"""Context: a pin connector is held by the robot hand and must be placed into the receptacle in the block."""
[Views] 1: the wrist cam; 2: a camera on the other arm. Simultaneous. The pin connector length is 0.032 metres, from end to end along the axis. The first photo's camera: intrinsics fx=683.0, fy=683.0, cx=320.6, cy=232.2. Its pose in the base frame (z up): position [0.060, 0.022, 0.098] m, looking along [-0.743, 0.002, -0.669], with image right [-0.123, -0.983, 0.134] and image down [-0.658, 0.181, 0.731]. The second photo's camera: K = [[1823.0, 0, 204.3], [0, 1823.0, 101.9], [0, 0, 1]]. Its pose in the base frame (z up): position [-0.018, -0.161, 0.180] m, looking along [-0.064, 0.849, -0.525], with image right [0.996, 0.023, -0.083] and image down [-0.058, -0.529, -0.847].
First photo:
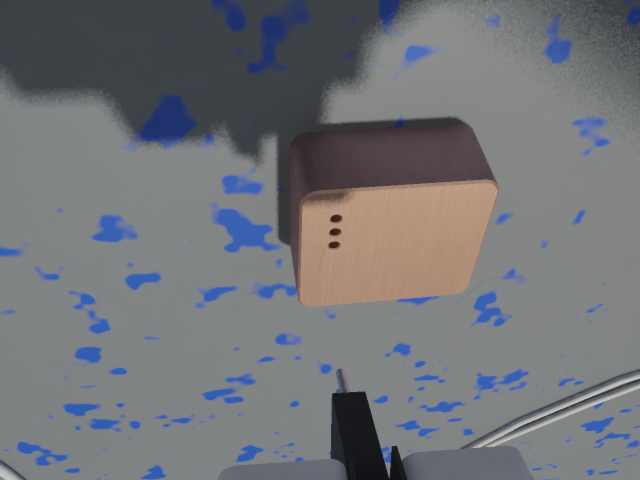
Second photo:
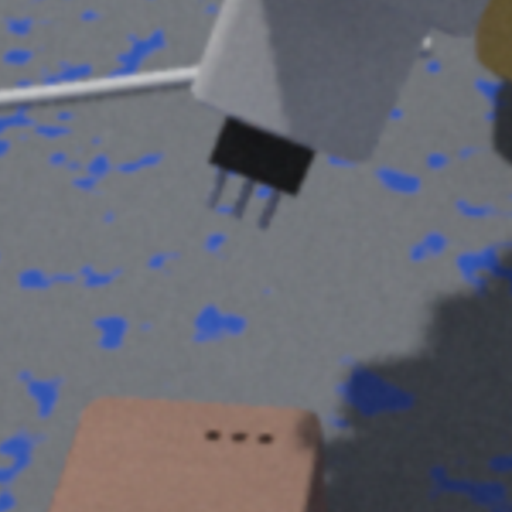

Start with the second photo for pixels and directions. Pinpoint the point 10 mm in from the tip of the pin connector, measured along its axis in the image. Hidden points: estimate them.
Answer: [262, 154]
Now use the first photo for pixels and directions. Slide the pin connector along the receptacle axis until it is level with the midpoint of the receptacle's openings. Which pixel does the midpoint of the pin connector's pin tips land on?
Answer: [312, 229]
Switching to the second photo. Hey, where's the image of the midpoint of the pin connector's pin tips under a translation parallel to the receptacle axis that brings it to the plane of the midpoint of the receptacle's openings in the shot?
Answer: [254, 415]
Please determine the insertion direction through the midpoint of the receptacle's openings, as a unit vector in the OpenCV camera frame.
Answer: [0.08, 0.85, 0.53]
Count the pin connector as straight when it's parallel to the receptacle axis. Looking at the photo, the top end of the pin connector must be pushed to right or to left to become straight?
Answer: left
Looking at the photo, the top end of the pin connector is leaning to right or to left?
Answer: right
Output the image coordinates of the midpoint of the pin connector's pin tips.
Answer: [236, 216]
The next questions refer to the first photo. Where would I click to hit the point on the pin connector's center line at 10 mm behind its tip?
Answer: [350, 439]
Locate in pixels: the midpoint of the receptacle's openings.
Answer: [335, 232]
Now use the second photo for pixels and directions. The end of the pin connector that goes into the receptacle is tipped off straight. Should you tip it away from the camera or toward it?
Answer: toward
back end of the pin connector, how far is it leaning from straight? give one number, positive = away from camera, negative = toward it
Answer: -4°
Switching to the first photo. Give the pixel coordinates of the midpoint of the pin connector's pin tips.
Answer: [340, 392]
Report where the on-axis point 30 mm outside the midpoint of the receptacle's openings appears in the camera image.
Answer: [364, 378]
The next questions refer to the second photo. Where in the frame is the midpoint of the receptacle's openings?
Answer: [239, 436]
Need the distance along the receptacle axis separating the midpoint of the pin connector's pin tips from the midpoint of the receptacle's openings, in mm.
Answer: 32.7
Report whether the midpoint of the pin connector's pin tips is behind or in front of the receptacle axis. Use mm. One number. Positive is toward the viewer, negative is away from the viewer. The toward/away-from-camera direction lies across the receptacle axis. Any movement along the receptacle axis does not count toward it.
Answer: -3.8
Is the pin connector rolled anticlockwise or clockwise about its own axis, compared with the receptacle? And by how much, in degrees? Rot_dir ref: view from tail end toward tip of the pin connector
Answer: 1° clockwise
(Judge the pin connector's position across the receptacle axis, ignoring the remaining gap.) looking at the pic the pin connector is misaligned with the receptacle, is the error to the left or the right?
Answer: to the right
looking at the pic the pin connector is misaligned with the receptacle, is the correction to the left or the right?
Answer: to the left
